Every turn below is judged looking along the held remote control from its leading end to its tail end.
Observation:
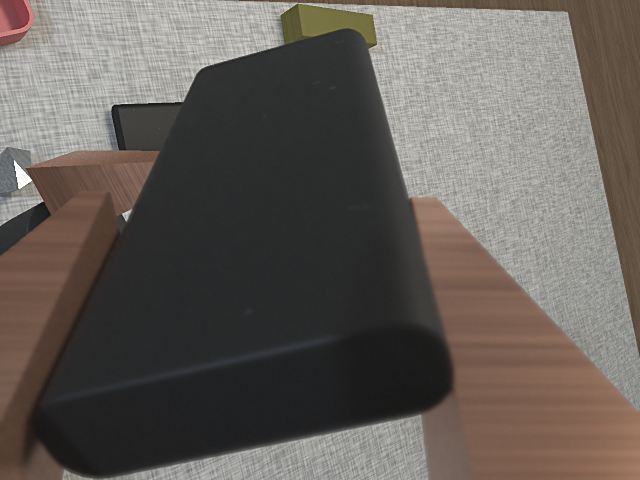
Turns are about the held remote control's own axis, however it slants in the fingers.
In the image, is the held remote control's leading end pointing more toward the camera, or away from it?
Away

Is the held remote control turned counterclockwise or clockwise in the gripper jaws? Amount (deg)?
Clockwise, 16.7 deg
